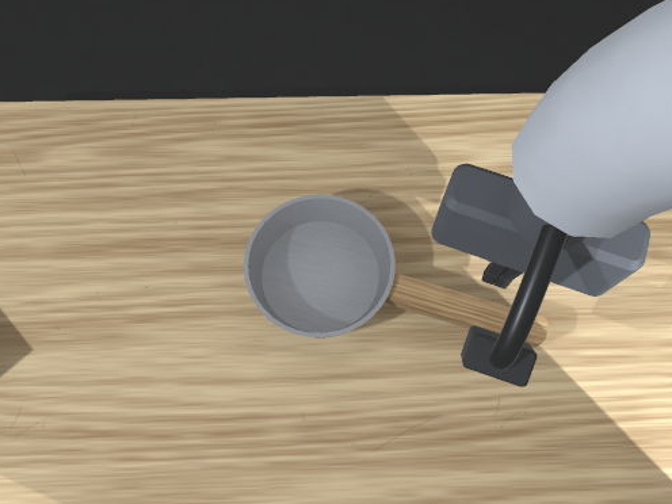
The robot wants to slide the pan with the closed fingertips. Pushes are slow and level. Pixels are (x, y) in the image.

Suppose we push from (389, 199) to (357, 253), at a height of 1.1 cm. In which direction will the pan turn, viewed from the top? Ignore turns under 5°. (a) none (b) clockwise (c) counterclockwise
a
